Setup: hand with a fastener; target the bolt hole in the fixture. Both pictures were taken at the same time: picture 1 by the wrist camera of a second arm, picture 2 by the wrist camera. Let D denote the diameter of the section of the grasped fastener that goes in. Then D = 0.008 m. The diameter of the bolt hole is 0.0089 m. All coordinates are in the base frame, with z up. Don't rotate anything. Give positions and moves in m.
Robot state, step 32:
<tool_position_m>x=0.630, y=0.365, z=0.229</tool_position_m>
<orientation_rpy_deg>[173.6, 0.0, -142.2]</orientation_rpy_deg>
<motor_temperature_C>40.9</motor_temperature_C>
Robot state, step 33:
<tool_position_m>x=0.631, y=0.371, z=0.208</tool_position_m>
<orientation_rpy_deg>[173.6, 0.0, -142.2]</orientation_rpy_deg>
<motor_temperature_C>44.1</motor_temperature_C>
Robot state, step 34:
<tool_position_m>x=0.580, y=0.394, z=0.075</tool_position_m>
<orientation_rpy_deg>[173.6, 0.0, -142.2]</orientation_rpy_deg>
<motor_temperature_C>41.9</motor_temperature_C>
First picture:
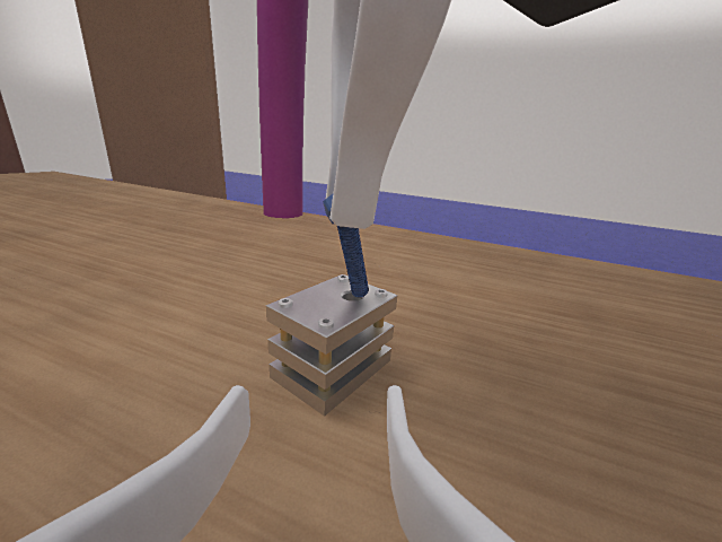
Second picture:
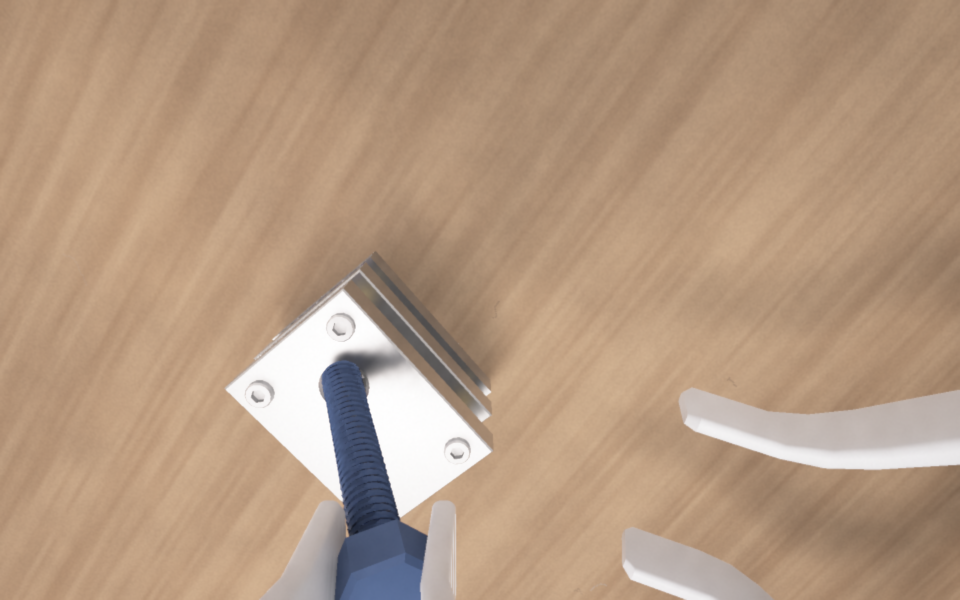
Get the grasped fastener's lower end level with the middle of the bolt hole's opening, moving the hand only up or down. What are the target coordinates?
x=0.580, y=0.394, z=0.073
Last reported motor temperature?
41.9 C
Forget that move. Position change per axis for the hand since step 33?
x=-0.051, y=0.023, z=-0.133
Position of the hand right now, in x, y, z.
x=0.580, y=0.394, z=0.075
